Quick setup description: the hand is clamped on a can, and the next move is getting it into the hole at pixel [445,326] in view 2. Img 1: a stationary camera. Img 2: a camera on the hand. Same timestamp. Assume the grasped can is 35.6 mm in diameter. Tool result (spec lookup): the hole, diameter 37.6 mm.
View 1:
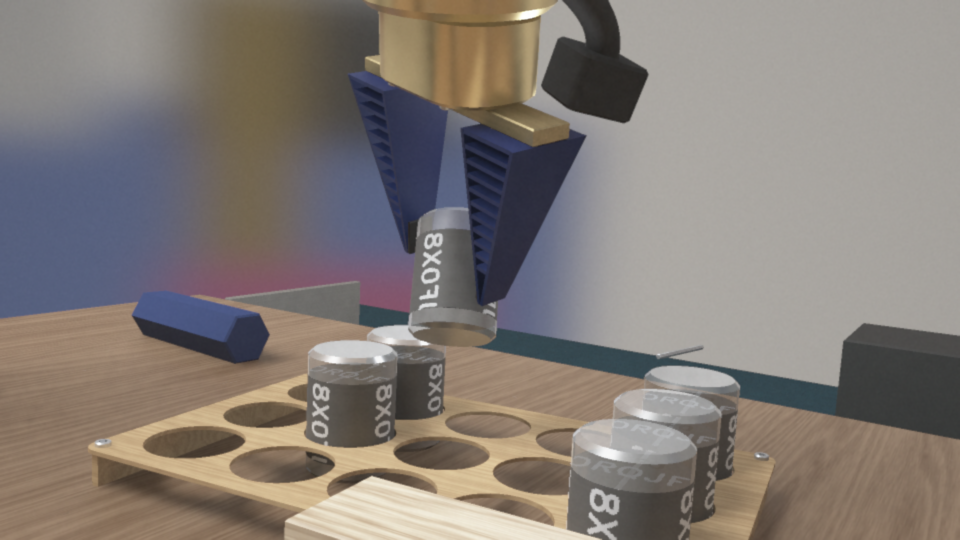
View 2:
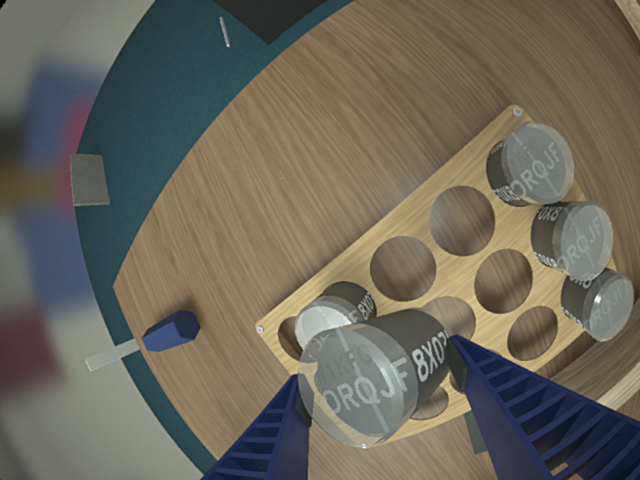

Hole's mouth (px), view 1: [441, 452]
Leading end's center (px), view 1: [451, 337]
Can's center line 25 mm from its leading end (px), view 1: [456, 278]
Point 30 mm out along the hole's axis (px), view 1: [445, 376]
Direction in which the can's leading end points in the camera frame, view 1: [-0.06, 0.95, -0.31]
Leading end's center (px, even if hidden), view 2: [416, 348]
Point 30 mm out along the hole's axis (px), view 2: [449, 353]
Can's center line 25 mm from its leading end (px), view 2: [387, 367]
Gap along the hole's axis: 41.5 mm
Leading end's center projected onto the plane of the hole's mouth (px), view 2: [419, 311]
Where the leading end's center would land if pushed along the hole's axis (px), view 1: [446, 437]
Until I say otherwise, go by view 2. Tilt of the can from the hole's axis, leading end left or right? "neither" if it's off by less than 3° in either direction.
Right
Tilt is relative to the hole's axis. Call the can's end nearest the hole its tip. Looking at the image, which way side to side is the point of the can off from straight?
Right
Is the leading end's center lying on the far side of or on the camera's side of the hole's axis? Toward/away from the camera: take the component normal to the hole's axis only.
Camera's side
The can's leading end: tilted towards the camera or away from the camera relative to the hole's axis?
Away
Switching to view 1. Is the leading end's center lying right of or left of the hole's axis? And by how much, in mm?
1.7 mm right
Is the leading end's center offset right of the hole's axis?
Yes
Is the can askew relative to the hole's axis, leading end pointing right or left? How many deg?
2° left
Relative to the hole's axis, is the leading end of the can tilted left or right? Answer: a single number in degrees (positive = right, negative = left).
-2
